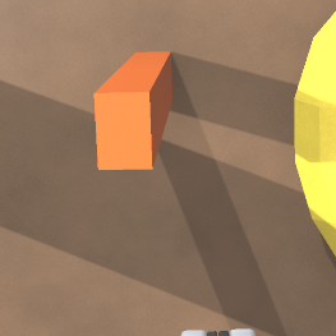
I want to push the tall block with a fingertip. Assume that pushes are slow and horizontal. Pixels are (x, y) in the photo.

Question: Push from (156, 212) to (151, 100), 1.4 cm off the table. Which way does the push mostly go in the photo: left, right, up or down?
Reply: up

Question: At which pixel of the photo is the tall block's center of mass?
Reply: (142, 98)

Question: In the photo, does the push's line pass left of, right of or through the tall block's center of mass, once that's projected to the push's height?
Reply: Through it

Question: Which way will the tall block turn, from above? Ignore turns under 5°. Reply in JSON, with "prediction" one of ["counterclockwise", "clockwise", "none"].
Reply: {"prediction": "none"}
